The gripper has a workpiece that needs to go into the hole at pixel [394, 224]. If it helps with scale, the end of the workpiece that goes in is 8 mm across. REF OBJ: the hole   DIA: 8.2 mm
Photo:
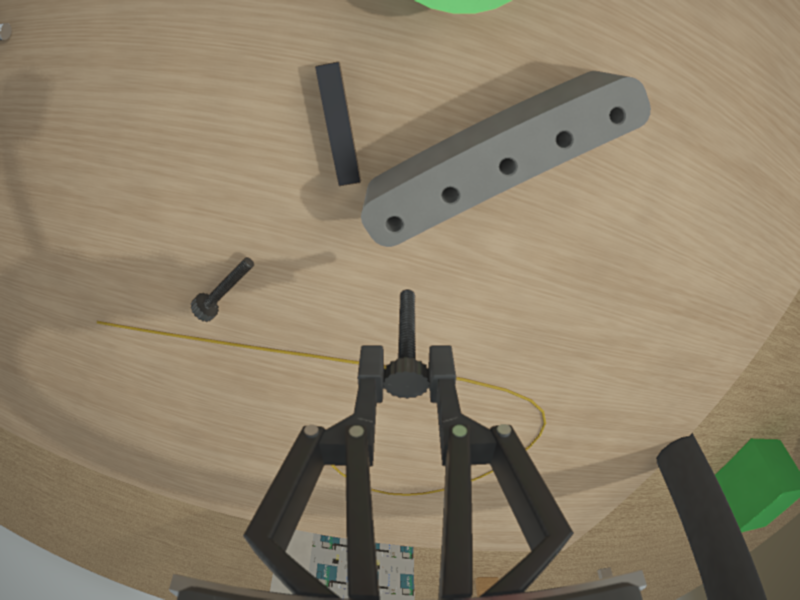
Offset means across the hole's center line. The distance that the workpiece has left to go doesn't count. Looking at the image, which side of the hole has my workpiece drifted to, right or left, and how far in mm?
Right, 6.3 mm
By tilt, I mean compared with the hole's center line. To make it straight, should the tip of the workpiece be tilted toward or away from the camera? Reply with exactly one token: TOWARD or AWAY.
AWAY
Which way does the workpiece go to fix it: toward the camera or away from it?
Toward the camera, 34.1 mm.
